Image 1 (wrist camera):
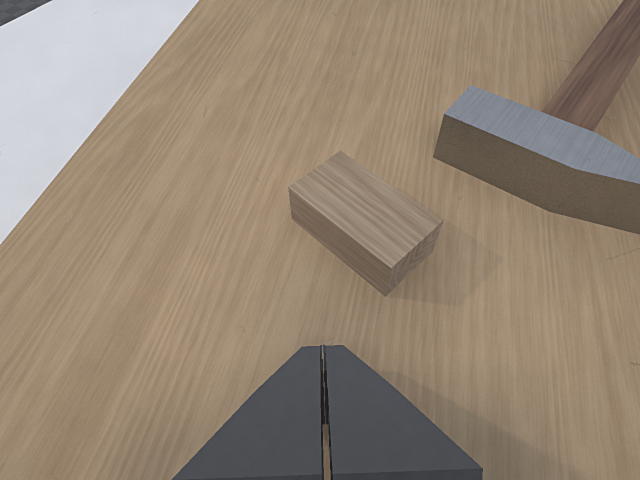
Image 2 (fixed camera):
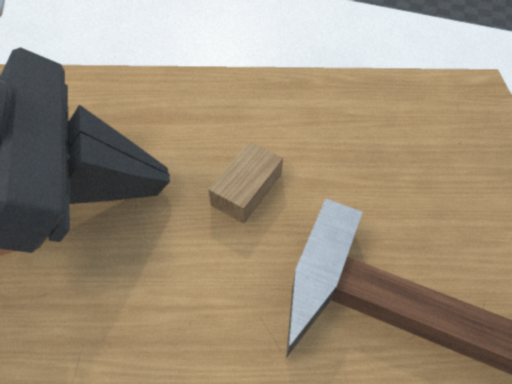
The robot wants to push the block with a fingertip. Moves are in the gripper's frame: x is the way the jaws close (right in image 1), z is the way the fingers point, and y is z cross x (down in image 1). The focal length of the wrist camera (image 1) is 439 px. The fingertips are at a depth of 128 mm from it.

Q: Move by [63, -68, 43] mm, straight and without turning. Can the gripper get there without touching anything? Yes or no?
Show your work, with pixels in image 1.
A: Path of the gripper's tip: [323, 369] to [494, 126]
Height above the table: 6 mm to 29 mm
After 30 mm, a finger hits the block at [391, 268].
Answer: No

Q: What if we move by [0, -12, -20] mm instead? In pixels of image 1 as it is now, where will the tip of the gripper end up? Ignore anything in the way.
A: [323, 368]
